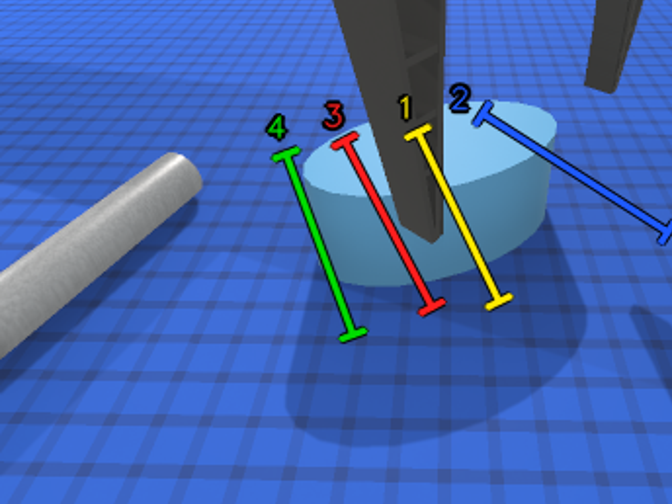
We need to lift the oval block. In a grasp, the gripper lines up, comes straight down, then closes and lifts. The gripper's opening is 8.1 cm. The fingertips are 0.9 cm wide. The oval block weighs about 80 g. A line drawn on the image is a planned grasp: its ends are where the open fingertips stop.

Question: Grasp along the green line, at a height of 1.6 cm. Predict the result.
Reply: It slips out as the fingers close.
